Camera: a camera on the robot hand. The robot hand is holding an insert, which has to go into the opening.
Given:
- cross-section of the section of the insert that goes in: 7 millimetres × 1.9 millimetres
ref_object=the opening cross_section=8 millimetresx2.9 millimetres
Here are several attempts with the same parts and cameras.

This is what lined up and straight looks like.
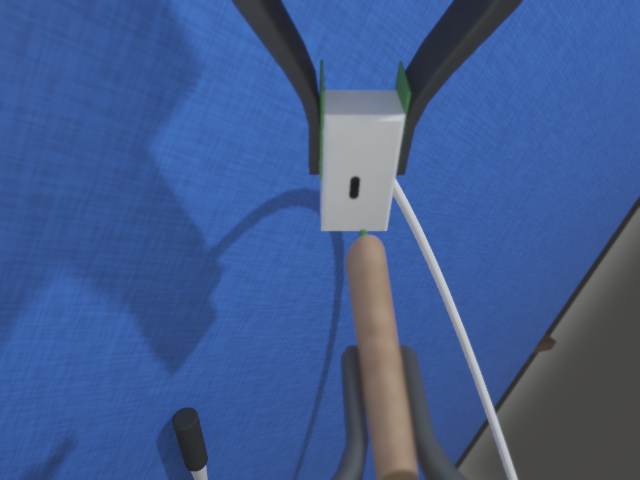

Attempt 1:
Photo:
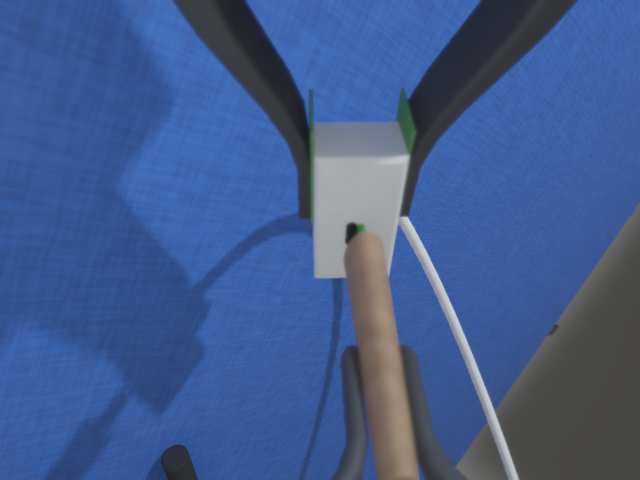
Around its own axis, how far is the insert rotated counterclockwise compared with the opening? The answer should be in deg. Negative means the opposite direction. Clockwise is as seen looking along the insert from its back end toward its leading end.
-1
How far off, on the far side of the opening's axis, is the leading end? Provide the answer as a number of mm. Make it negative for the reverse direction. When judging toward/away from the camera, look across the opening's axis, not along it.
-0.8
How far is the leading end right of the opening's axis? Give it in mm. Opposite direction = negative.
2.2
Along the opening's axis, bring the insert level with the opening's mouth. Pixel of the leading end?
(359, 230)
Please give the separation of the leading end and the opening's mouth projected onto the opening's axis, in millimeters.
0.9 mm

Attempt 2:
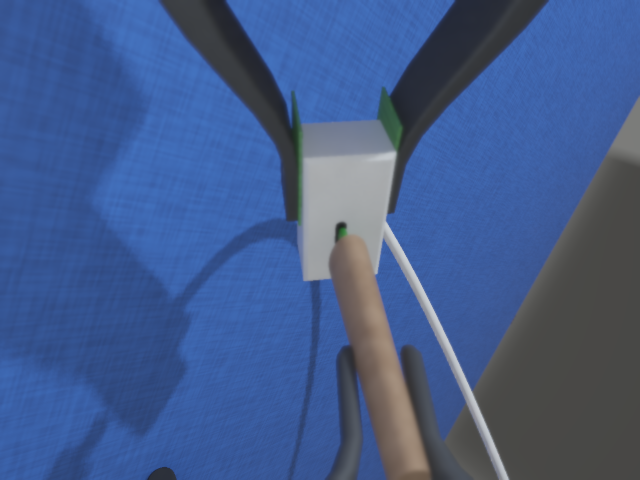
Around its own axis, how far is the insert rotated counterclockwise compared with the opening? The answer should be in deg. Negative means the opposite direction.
0
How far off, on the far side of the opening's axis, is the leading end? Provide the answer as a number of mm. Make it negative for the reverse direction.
0.5
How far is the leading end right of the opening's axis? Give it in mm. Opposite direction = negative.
0.1
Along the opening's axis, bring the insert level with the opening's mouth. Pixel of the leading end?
(341, 235)
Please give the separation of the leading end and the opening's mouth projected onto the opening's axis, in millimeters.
1.2 mm
